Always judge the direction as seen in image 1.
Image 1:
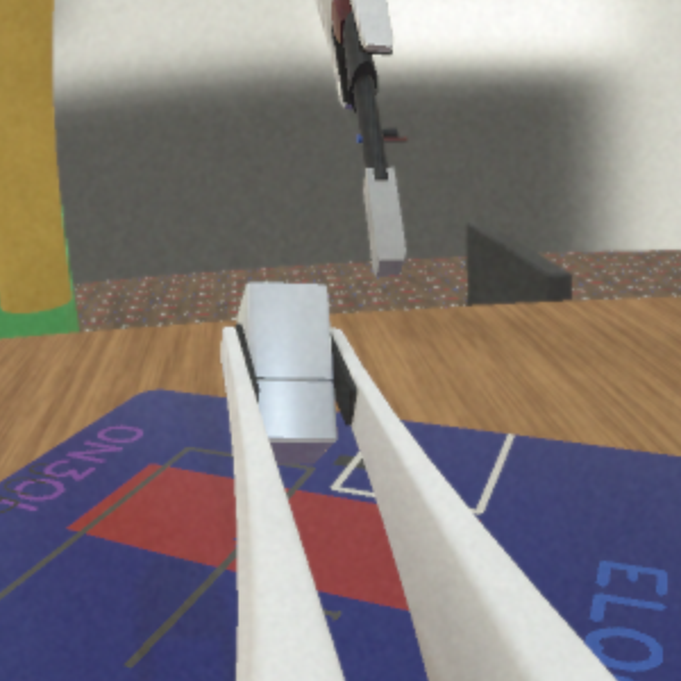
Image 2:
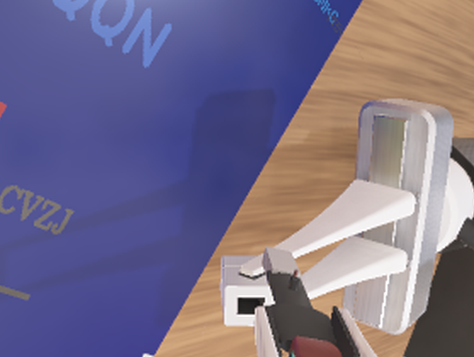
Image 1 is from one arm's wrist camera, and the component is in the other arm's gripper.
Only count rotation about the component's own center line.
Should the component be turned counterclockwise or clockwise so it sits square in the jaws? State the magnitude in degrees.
10 deg clockwise
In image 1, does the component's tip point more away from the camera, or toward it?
toward
